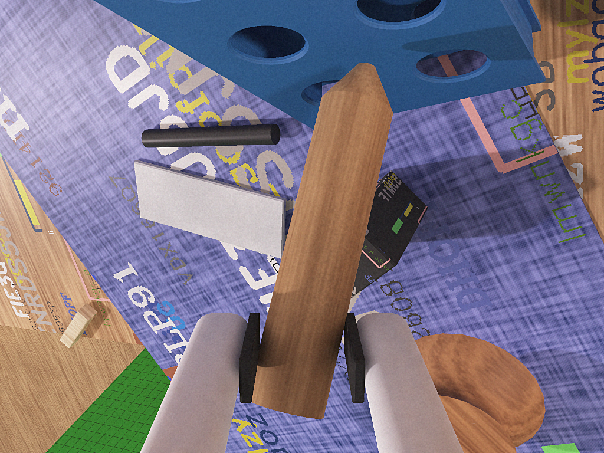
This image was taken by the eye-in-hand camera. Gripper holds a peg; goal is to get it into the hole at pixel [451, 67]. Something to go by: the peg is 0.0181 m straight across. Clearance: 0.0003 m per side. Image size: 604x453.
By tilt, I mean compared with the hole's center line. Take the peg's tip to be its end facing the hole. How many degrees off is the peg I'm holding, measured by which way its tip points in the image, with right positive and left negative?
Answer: 14°
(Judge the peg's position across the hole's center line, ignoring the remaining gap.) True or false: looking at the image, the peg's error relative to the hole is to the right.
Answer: False
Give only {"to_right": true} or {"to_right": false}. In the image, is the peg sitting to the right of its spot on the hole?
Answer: {"to_right": false}
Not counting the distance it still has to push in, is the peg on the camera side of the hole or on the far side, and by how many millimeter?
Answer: On the camera side, 15.1 mm.
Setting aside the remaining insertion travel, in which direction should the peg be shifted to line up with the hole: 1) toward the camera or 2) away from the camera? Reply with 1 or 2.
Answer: 2
